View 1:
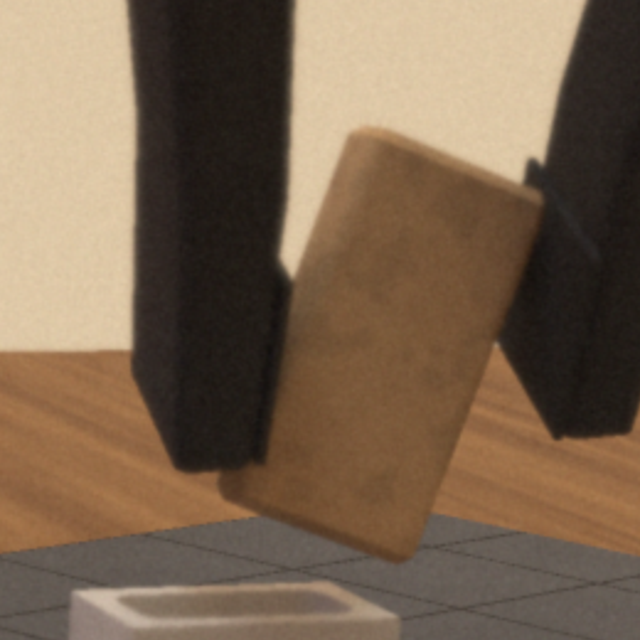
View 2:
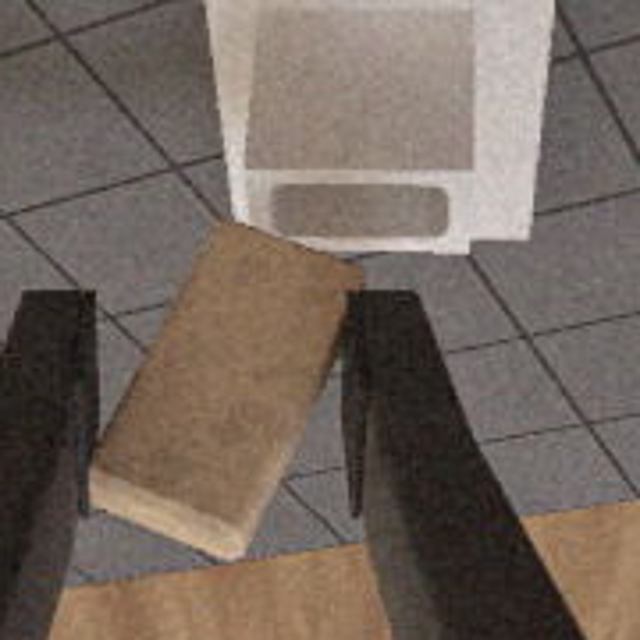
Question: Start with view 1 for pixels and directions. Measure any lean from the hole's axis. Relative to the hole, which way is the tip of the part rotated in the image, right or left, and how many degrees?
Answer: Left, 18 degrees
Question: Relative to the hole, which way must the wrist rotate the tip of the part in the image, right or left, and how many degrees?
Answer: Right, 18 degrees
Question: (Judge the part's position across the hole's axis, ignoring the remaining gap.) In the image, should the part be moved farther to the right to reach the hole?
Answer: No
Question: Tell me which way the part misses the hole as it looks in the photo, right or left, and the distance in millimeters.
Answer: Right, 5.0 millimeters
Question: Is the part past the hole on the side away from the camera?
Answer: Yes
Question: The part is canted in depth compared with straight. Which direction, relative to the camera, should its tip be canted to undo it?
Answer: Away from the camera
